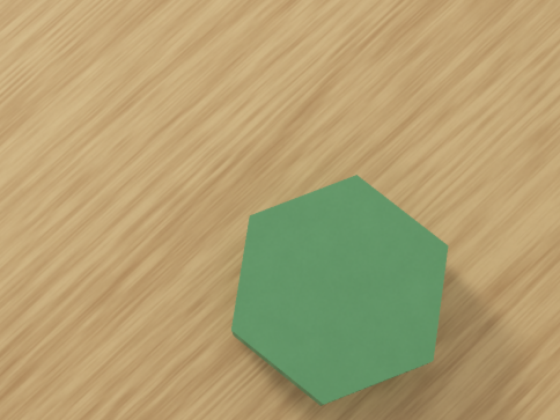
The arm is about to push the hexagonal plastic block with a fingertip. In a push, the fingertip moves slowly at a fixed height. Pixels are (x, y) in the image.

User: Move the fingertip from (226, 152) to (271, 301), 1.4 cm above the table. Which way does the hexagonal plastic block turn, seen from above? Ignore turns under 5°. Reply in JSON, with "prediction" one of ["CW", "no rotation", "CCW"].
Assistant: {"prediction": "CCW"}
